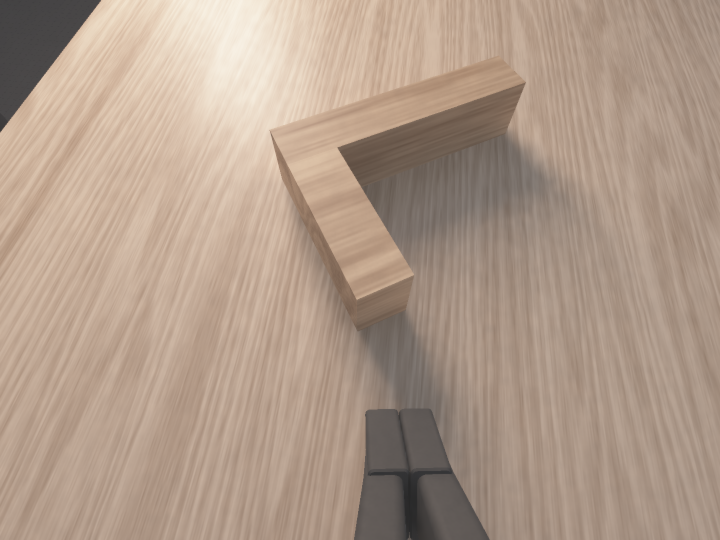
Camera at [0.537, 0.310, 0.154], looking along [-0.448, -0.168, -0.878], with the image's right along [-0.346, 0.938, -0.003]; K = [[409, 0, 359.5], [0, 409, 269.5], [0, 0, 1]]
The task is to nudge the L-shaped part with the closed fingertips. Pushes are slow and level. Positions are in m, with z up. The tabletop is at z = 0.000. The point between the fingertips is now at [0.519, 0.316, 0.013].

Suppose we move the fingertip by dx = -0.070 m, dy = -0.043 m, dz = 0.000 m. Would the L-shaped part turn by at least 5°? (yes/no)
yes

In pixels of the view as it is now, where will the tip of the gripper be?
[349, 229]

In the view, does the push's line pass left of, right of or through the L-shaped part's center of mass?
Left of it

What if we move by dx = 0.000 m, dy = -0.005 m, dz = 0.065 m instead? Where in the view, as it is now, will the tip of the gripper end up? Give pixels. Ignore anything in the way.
[402, 387]
